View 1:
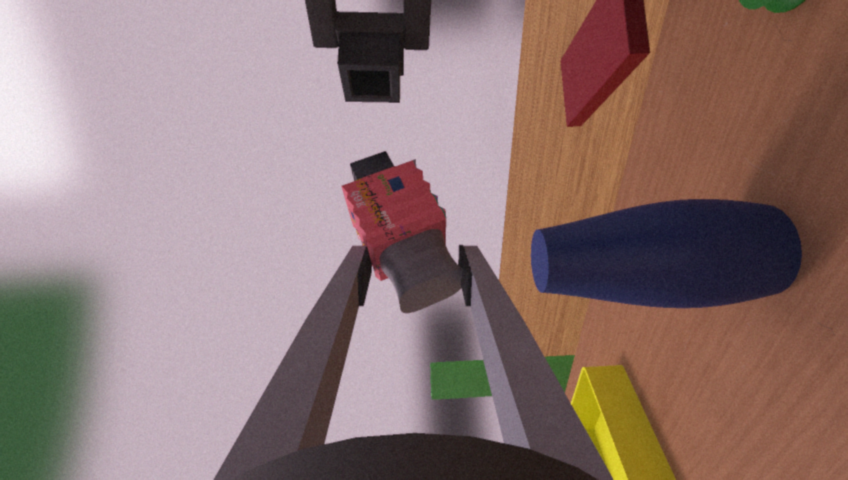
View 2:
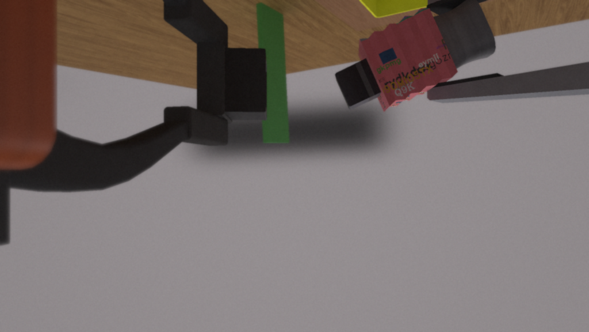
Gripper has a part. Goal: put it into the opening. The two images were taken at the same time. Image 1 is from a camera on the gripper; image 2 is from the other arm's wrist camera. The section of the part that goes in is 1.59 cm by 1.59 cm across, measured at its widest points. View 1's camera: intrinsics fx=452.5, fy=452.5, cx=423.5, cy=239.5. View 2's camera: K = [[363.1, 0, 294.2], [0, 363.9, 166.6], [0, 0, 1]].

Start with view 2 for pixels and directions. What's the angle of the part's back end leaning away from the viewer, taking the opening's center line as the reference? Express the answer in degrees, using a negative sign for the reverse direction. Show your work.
If it were straight, the part would be seen about 100° from end-on
It's seen about 92° from end-on
Its back end leans 100 - 92 = 8° toward the viewer, so its tip points away from the viewer
Answer: -8
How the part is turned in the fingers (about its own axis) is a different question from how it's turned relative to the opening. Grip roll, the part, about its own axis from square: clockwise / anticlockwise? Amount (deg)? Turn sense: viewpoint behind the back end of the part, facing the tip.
Anticlockwise, 3°
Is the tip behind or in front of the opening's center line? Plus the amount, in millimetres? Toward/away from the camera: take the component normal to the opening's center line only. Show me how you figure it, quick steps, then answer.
View 2: tip at (342, 92), opening at (266, 87)
View 1: tip at (370, 169), opening at (370, 85)
Let g be the gap along the axis, d the offset away from view 2's camera, and s the offset downward in view 2
s ≈ 2.0 mm
In view 2 it looks 34.4 mm out along the axis: 1.0 g + 0.02 d = 34.4
In view 1 it looks 33.4 mm out along the axis: 0.79 g + 0.59 d + 0.19 s = 33.4
Solving: g = 34.2 mm, d = 10.2 mm
Answer: Behind, 10.2 mm
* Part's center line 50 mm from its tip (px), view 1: (418, 264)
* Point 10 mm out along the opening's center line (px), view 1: (369, 105)
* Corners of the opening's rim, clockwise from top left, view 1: (348, 71), (389, 72), (390, 97), (353, 96)
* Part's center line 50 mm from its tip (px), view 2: (449, 42)
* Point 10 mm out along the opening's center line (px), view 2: (290, 87)
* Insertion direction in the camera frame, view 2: [-1.00, 0.00, -0.06]
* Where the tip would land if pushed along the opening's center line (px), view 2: (266, 91)
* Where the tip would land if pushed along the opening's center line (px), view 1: (372, 100)
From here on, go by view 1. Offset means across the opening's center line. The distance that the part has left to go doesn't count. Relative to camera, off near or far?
Far
